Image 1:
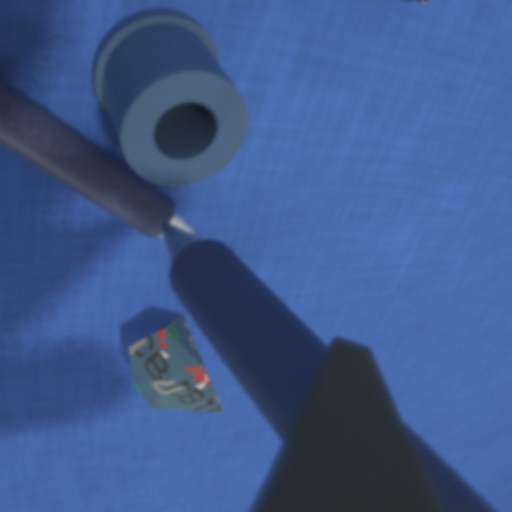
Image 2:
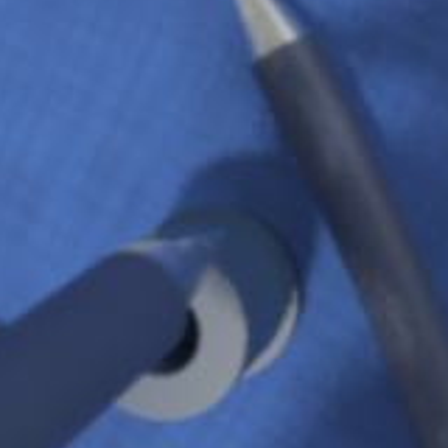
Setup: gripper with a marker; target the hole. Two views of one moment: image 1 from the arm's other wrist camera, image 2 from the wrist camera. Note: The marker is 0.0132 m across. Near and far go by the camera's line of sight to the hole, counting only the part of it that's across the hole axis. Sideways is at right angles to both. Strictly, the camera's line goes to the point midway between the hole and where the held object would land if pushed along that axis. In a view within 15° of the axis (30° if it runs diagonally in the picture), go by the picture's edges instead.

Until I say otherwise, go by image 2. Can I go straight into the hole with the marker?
Not yet. Tilt the marker's back end 6° up in the image and 15° towards the camera, pivoting on its leading end. Move the marker 7.4 mm down in the image and 18.3 mm away from the camera. Then guide it straight in.
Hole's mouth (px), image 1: [186, 131]
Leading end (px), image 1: [163, 224]
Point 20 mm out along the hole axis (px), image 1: [212, 184]
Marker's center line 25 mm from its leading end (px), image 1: [204, 273]
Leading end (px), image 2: [221, 233]
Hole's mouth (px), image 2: [156, 332]
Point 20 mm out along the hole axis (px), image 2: [106, 365]
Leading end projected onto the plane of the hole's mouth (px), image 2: [232, 228]
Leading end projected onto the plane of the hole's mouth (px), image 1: [157, 207]
